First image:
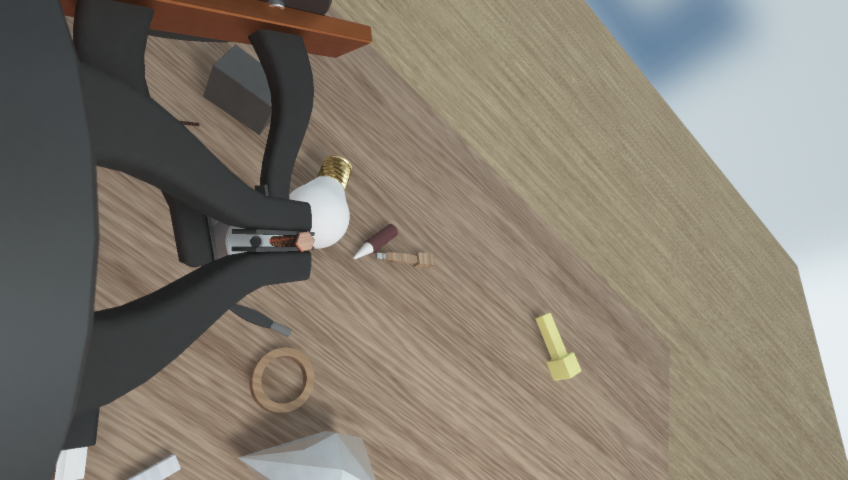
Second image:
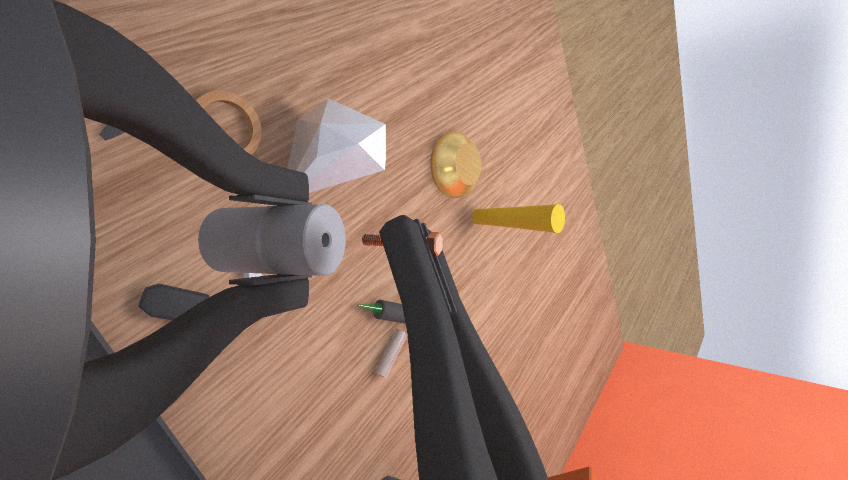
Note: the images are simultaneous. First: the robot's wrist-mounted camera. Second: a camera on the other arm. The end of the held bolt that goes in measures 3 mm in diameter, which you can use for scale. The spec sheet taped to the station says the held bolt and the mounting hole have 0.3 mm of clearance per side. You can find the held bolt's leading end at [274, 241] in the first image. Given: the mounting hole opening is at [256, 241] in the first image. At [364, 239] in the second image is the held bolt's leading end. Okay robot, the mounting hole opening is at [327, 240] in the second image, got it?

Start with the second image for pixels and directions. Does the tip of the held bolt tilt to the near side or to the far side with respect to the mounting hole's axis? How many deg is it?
0.7° to the far side
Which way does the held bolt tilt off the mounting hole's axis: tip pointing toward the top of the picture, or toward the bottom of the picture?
up
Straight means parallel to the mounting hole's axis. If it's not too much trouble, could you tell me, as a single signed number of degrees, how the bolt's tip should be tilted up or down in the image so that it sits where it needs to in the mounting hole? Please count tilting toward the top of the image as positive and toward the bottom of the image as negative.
-3.6°
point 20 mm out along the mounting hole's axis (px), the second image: [400, 239]
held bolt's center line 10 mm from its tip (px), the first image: [290, 241]
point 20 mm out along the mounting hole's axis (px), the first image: [290, 241]
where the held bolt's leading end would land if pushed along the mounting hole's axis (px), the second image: [326, 239]
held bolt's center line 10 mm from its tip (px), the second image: [403, 241]
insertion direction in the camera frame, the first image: [-0.72, 0.00, 0.69]
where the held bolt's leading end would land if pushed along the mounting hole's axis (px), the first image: [257, 240]
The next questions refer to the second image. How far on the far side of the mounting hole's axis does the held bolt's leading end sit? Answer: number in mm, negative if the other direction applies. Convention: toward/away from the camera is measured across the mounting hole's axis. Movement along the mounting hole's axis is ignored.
0
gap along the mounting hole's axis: 11 mm
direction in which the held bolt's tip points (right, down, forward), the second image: [-0.92, -0.06, 0.38]
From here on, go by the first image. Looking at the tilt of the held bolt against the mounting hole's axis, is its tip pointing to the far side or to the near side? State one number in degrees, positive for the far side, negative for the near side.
+3.7
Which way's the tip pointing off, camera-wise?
Away from the camera.
